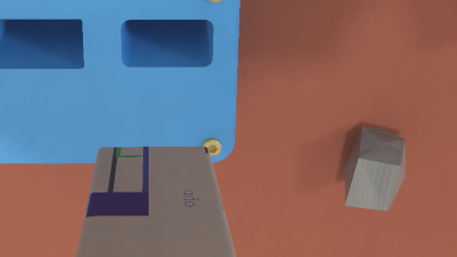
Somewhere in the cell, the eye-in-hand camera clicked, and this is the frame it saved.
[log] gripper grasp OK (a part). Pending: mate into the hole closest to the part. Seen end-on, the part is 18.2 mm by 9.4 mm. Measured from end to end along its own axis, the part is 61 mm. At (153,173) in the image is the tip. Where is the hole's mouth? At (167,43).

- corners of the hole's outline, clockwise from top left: (120,19), (213,19), (212,67), (121,67)
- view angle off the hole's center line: 26°
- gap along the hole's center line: 43.1 mm
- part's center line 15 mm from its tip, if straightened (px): (153,240)
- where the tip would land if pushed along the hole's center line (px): (153,52)
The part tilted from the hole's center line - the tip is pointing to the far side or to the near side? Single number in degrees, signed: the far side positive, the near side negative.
15
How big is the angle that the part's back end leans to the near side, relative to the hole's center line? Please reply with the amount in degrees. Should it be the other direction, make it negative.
15
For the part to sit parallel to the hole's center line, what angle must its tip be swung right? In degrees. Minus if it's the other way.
1
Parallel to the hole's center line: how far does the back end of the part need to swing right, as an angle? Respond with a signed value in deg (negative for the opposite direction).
-1
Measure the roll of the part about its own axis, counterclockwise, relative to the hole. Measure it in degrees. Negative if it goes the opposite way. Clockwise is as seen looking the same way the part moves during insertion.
0
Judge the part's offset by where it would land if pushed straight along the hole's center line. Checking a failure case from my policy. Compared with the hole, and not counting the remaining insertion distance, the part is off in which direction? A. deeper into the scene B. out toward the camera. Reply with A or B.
A
